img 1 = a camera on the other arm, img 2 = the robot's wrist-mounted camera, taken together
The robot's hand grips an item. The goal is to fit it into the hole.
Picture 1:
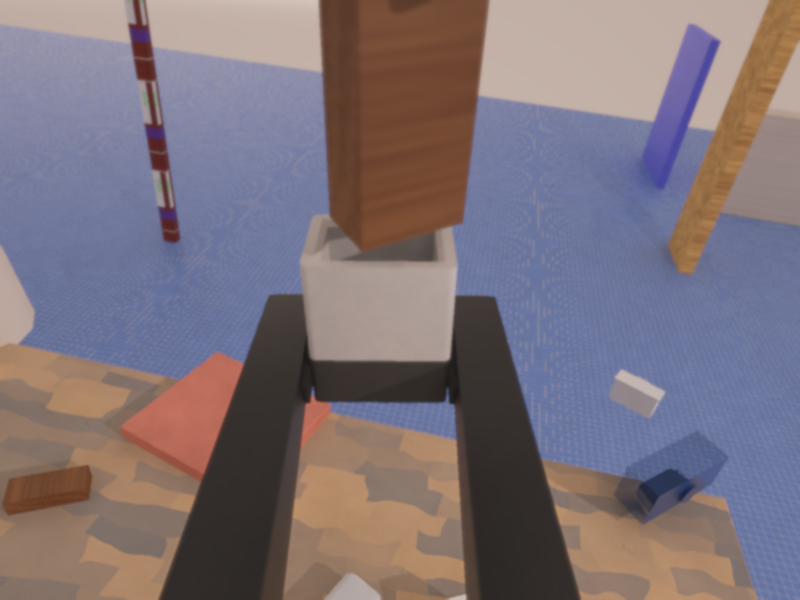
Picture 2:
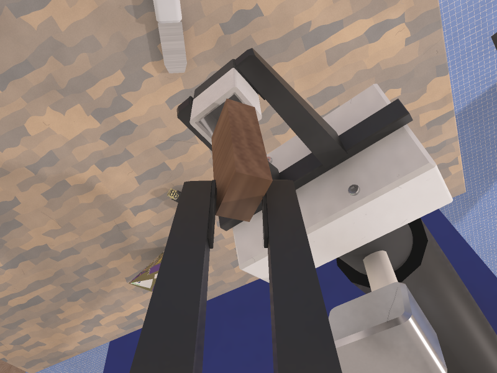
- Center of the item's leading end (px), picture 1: (396, 219)
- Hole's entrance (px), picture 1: (380, 239)
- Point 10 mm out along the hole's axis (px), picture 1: (379, 169)
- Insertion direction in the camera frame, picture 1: [-0.01, 0.82, 0.58]
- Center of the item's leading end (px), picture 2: (232, 122)
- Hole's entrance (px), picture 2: (225, 119)
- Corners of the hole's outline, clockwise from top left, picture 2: (198, 122), (234, 95), (253, 116), (218, 142)
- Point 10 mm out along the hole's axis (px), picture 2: (225, 136)
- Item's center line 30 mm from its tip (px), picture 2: (241, 184)
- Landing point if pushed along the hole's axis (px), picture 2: (232, 117)
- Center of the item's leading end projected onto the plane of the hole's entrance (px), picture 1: (396, 242)
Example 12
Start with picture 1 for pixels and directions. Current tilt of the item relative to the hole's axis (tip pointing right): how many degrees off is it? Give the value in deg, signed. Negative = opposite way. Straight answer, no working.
-1
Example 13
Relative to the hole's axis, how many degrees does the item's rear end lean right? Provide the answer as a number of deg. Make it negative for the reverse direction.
1
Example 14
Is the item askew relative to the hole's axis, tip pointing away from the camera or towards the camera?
Away
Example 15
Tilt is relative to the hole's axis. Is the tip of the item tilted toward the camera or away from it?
away
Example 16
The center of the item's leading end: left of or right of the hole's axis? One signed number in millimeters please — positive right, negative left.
2.2
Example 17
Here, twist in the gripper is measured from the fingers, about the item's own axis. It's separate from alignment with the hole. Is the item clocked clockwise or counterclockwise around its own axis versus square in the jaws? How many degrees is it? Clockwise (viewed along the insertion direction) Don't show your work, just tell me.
Clockwise, 22°
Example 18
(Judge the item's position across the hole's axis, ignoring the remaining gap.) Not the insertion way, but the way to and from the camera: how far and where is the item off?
0.8 mm too close to the camera
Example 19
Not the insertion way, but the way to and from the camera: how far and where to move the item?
0.8 mm farther from the camera
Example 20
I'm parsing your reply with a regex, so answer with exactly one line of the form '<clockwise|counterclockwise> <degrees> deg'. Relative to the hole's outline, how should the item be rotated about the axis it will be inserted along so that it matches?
clockwise 30 deg
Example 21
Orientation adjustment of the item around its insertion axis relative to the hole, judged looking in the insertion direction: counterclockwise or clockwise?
clockwise
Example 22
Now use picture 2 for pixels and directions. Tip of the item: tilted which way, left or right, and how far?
3° to the left
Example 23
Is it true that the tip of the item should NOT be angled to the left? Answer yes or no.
yes
